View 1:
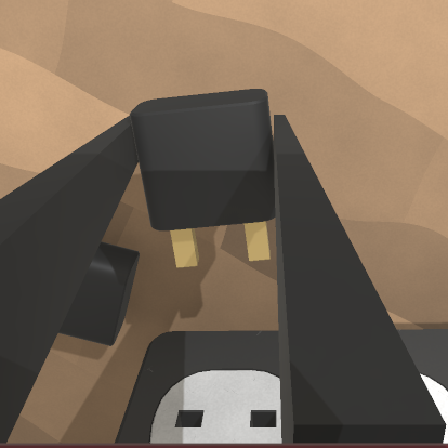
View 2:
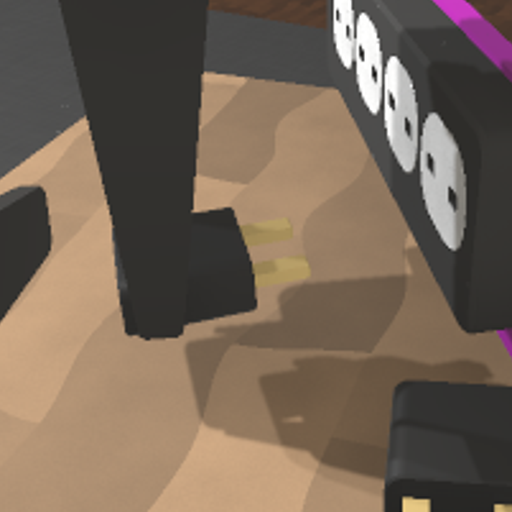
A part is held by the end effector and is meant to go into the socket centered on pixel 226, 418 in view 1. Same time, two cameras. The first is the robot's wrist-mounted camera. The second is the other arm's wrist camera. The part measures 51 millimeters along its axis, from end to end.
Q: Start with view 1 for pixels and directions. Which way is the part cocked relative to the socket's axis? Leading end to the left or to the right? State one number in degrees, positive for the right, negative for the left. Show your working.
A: Leading end at (224, 260)
50 mm back along its center line: (200, 103)
If it were straight, that would be at (211, 104)
The difference has a component of 11.1 px to the left
At about 3.65 px/mm, that's 11.1 / 3.65 = 3.0 mm
Its back end leans asin(3.0 / 50) = 3° that way, so its leading end points to the right
=> 3

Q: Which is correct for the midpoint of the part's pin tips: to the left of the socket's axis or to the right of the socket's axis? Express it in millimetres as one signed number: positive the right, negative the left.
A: 3.1

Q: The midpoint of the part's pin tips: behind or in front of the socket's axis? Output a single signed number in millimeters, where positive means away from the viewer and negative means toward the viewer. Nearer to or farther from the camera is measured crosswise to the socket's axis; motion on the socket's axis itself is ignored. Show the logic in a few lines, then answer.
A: View 1: leading end at (224, 260), socket at (226, 418)
View 2: leading end at (299, 245), socket at (441, 180)
Let g be the gap along the axis, d the offset away from view 1's camera, and s the offset to the right in view 1
s ≈ 3.1 mm
In view 1 it looks 40.0 mm out along the axis: 0.63 g + 0.77 d - 0.01 s = 40.0
In view 2 it looks 43.1 mm out along the axis: 0.96 g + 0.1 d + 0.27 s = 43.1
Solving: g = 42.2 mm, d = 17.5 mm
=> 17.5

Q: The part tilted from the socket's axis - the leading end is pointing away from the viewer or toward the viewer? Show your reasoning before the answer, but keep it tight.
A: Leading end at (224, 260)
50 mm back along its center line: (200, 103)
If it were straight, that would be at (211, 104)
The difference has a component of 2.8 px away from the viewer
At about 1.03 px/mm, that's 2.8 / 1.03 = 2.7 mm
Its back end leans asin(2.7 / 50) = 3° that way, so its leading end points toward the viewer
=> toward
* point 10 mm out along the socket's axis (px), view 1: (224, 392)
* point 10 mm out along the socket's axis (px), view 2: (408, 183)
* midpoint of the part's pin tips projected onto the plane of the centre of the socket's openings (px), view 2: (437, 230)
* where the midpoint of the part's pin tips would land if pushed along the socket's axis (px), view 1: (232, 370)

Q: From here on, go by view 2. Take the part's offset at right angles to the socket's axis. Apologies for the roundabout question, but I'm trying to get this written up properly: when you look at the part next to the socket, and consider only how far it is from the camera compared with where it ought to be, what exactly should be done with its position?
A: Move it closer to the camera
